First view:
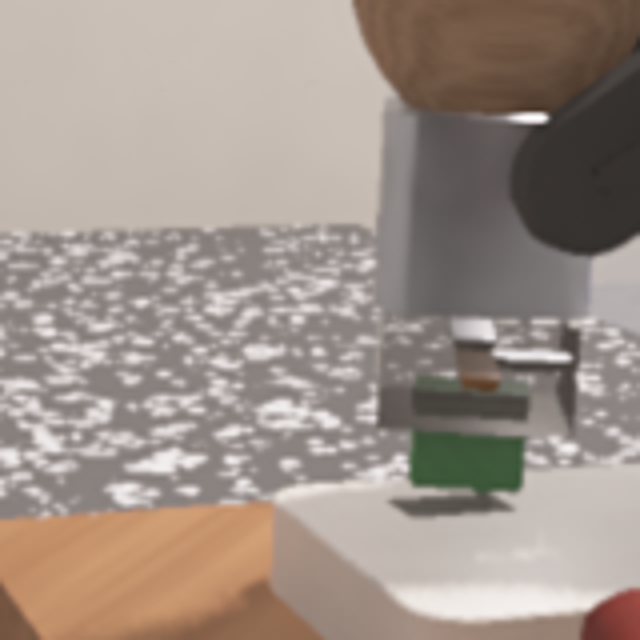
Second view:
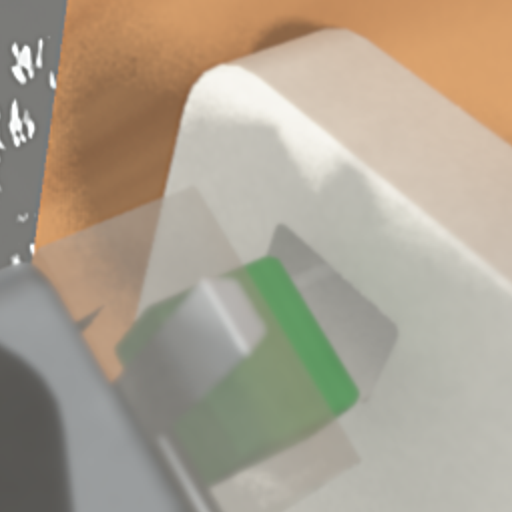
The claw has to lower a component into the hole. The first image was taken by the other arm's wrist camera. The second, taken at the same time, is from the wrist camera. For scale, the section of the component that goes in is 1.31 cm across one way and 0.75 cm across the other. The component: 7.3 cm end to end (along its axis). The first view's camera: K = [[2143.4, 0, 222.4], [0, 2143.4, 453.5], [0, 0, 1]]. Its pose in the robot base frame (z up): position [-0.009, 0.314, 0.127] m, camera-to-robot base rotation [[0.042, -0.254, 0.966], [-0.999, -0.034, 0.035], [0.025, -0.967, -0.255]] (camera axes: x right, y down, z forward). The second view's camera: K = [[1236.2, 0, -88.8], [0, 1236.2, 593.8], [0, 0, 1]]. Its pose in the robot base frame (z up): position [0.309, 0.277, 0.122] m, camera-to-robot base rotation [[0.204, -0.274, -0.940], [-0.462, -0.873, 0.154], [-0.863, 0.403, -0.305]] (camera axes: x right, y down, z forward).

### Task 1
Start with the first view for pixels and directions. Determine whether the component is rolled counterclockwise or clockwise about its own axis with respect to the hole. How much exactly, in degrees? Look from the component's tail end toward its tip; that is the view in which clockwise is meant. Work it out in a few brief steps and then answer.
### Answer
Across its tip, its midline runs from [410, 479] to [517, 485]
Matched to the hole, that would run from [415, 484] to [512, 479]
So it's rolled about 22° clockwise
Answer: Clockwise, 22°
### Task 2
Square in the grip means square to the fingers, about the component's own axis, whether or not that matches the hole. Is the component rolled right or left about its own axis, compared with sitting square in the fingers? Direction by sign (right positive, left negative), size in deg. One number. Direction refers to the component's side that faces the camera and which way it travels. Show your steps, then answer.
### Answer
Across its tip, its midline runs from [410, 479] to [517, 485]
Square in the fingers, that would run from [415, 484] to [512, 479]
So it's rolled about 22° left
Answer: -22
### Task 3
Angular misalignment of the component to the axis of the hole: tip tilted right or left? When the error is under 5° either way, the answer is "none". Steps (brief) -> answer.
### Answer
Tip at [464, 482]
50 mm back along its center line: [496, 46]
If it were straight, that would be at [488, 45]
The difference has a component of 7.6 px right
At about 9.13 px/mm, that's 7.6 / 9.13 = 0.8 mm
Its tail end leans asin(0.8 / 50) = 1° that way, so its tip points left
Answer: none
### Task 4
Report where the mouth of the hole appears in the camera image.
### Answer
[451, 505]
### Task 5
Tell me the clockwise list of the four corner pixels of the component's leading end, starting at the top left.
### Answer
[410, 471], [515, 477], [520, 493], [411, 487]
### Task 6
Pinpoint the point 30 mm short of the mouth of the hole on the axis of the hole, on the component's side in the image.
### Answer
[465, 251]
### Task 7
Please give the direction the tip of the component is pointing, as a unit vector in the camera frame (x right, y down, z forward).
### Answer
[-0.04, 0.96, 0.26]
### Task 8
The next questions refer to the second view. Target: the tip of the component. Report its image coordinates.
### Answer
[294, 345]
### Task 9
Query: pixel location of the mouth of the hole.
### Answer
[321, 313]
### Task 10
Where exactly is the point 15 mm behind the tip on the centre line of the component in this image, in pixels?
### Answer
[137, 419]
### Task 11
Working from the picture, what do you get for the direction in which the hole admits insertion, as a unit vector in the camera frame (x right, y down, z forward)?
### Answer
[0.86, -0.40, 0.31]
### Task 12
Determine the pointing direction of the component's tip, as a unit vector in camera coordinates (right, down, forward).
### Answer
[0.86, -0.42, 0.30]
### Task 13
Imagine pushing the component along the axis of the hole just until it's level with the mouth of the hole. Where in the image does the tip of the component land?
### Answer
[324, 332]
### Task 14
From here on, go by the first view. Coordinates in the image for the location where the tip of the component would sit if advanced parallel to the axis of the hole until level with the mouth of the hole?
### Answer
[462, 507]
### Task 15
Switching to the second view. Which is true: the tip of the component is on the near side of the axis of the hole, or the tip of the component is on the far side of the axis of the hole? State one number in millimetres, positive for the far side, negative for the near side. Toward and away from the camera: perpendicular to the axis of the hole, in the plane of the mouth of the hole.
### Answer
0.5
